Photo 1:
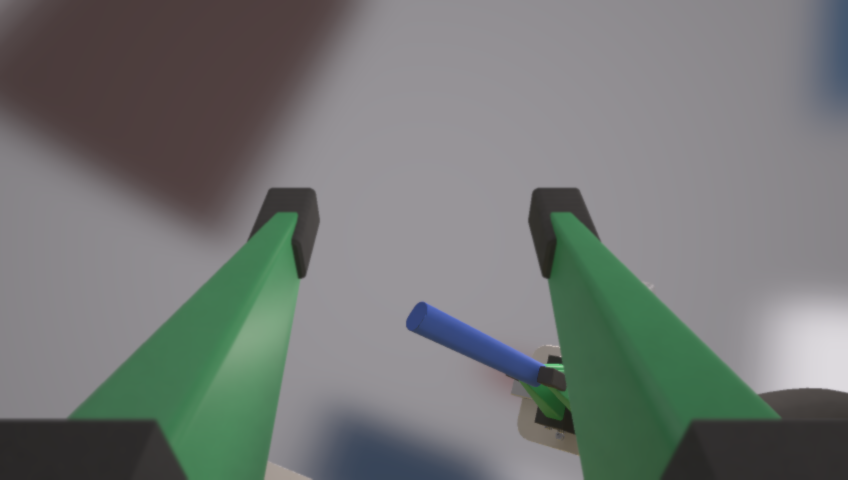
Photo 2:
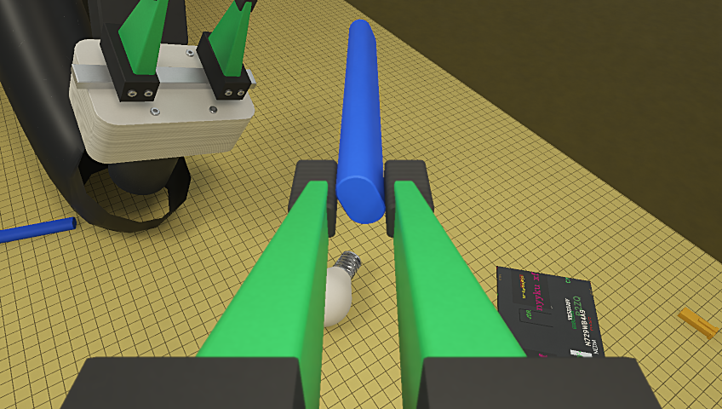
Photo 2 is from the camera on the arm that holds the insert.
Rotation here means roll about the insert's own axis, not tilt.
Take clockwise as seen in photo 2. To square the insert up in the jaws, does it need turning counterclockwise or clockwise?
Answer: Clockwise
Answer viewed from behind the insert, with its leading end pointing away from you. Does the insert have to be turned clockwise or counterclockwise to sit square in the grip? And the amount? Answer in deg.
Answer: 24 deg clockwise
